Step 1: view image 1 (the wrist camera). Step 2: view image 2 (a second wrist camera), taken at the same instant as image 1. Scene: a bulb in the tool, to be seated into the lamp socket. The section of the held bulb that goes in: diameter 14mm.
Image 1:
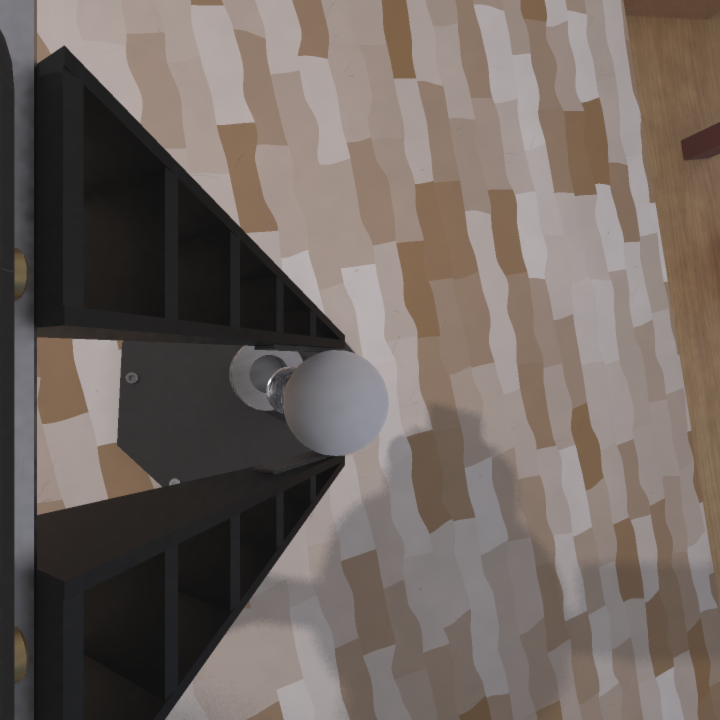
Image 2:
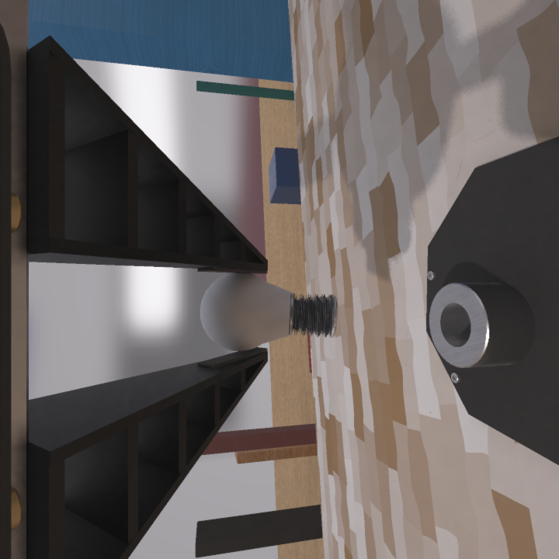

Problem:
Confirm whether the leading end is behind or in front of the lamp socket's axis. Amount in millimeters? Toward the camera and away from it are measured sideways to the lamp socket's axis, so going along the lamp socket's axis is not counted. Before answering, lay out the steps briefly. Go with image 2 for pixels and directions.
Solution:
Leading end at (334,316), lamp socket at (454,324)
Gap along the axis ≈ 42.7 mm
Pushed straight in, it lands at (454,313)
Its miss has a component of 1.3 px toward the viewer
Scale that way ≈ 2.05 px/mm
Offset = 1.3 / 2.05 = 0.6 mm
Answer: In front, 0.6 mm
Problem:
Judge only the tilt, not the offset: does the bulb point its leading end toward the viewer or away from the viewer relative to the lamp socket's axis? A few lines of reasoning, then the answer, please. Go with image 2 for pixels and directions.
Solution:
If it were straight, the bulb would be seen about 70° from end-on
It's seen about 82° from end-on
Its back end leans 82 - 70 = 12° away from the viewer, so its leading end points toward the viewer
Answer: Toward
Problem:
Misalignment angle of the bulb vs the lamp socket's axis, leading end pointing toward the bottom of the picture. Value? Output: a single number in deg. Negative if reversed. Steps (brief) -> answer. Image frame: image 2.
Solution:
Leading end at (334,316)
30 mm back along its center line: (238,311)
If it were straight, that would be at (237,318)
The difference has a component of 8.3 px toward the top of the picture
At about 3.3 px/mm, that's 8.3 / 3.3 = 2.5 mm
Its back end leans asin(2.5 / 30) = 5° that way, so its leading end points toward the bottom of the picture
Answer: 5
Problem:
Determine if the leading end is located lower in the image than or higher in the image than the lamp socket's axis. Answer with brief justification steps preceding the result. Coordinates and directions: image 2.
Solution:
Leading end at (334,316), lamp socket at (454,324)
Gap along the axis ≈ 42.7 mm
Pushed straight in, it lands at (454,313)
Its miss has a component of 11.7 px toward the top of the picture
Scale that way ≈ 3.0 px/mm
Offset = 11.7 / 3.0 = 3.9 mm
Answer: Higher
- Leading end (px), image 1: (287,389)
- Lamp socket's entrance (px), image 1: (269,374)
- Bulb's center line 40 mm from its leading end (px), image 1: (359,408)
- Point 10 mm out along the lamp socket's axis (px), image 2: (428,325)
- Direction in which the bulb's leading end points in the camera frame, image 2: [1.00, 0.05, -0.03]
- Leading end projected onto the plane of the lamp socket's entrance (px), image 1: (269,384)
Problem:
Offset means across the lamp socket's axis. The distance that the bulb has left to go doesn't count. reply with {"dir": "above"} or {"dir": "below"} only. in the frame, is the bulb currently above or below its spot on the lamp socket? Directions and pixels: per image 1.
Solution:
{"dir": "below"}
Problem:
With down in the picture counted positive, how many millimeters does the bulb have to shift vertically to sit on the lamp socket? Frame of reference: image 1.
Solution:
-4.0 mm
